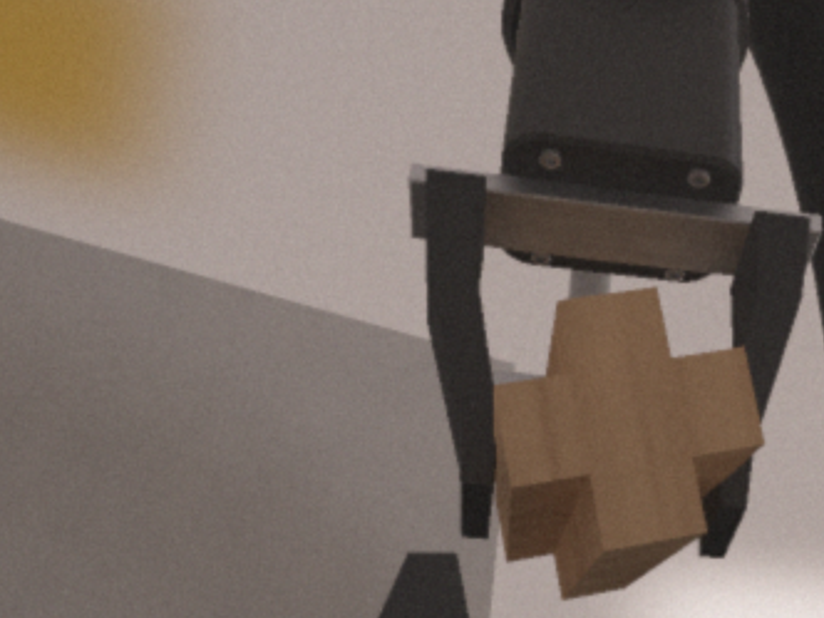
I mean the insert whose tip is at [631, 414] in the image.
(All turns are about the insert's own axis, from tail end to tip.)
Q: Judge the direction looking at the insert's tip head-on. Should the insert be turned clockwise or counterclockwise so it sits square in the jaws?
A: clockwise
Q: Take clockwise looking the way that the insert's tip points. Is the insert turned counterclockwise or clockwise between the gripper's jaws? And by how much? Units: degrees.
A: clockwise, 15°
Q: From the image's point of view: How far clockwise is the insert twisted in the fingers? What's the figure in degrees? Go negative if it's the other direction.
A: -15
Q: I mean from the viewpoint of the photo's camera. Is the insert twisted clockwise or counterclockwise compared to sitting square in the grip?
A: counterclockwise
